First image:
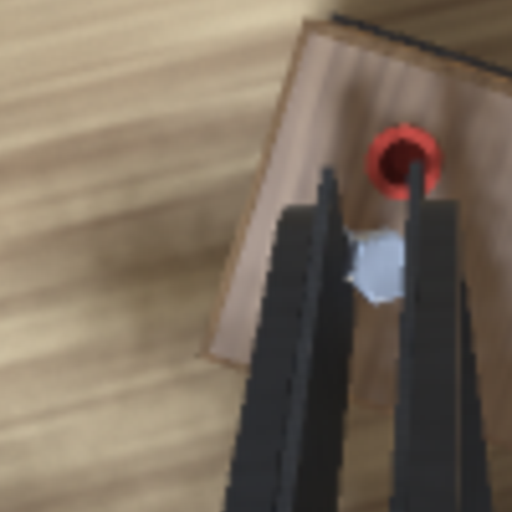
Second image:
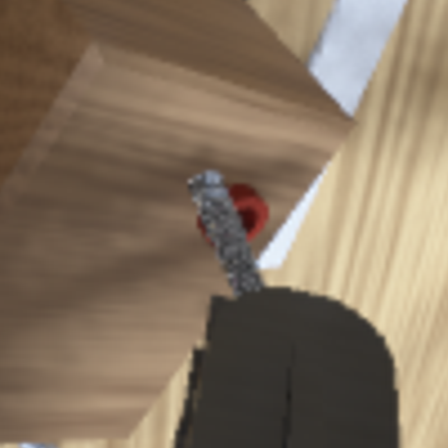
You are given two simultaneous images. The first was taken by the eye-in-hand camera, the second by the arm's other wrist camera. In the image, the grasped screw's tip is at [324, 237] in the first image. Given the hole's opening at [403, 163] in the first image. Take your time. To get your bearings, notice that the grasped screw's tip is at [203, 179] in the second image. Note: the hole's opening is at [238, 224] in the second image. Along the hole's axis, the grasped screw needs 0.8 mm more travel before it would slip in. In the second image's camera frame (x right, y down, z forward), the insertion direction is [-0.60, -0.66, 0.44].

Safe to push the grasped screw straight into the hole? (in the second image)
Not yet. Tilt the grasped screw's back end 14.0 deg to the right and 16.5 deg toward the viewer, pivoting on its tip. Move the grasped screw 12 mm away from the viewer. Then push it straight in.

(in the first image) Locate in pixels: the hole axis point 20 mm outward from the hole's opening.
[387, 181]

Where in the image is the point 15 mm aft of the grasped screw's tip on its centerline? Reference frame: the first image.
[360, 255]

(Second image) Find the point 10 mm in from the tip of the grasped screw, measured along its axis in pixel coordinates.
[235, 256]

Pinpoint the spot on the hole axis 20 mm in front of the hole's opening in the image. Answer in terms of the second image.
[325, 335]

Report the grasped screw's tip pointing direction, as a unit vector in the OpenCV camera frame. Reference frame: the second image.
[-0.42, -0.89, 0.20]

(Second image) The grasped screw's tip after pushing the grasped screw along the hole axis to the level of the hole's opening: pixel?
[199, 174]

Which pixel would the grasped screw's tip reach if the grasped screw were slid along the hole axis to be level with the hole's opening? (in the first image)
[325, 236]

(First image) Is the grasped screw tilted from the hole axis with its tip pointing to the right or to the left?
Left

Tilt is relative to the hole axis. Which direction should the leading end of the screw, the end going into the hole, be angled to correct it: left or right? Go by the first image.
right
